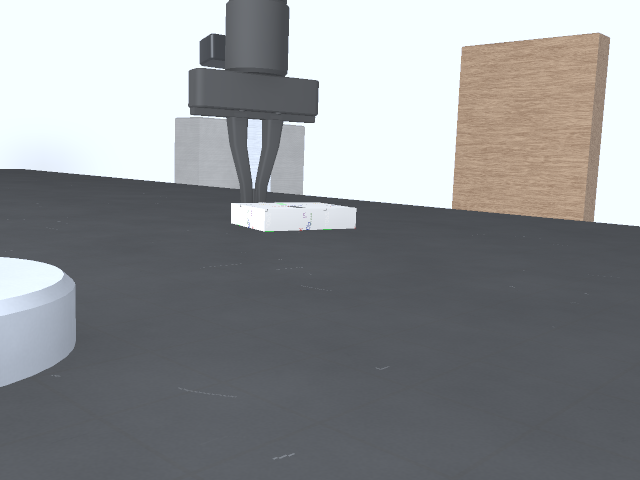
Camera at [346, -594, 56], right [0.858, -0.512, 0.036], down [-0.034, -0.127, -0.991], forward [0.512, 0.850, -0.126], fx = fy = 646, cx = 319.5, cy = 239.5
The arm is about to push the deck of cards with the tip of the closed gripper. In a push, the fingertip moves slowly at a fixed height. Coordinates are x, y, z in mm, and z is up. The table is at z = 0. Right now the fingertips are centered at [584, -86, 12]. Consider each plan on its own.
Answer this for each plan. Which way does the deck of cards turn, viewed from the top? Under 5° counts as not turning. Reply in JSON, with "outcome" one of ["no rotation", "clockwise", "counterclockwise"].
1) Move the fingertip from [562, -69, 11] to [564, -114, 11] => {"outcome": "counterclockwise"}
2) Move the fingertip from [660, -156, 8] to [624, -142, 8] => {"outcome": "no rotation"}
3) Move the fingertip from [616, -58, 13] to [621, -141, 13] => {"outcome": "clockwise"}
